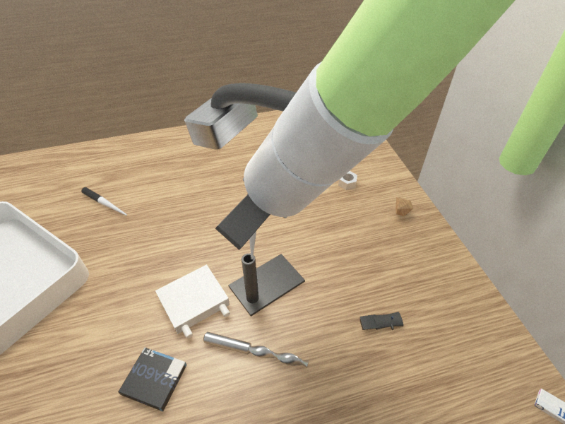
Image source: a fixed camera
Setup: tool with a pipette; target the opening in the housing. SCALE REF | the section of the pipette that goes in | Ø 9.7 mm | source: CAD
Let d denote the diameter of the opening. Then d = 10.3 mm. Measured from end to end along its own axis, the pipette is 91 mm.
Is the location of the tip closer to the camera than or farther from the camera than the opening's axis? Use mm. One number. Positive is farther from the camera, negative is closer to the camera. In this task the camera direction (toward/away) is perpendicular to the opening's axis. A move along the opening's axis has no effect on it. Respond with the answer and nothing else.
-1.6

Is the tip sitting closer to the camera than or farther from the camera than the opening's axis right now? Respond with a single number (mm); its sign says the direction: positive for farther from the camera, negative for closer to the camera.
-1.6

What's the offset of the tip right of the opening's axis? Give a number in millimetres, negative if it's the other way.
3.7

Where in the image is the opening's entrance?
[248, 258]

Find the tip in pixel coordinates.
[252, 258]

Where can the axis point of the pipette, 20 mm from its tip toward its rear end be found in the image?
[252, 244]

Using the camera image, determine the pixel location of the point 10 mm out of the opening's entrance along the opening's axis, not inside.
[247, 252]

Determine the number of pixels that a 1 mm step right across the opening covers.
1.0

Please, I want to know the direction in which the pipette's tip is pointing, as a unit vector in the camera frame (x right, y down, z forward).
[-0.07, 0.77, 0.64]

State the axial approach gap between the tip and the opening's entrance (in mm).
1.4

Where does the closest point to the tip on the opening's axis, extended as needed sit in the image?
[248, 257]

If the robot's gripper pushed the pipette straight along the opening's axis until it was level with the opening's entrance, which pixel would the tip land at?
[252, 259]
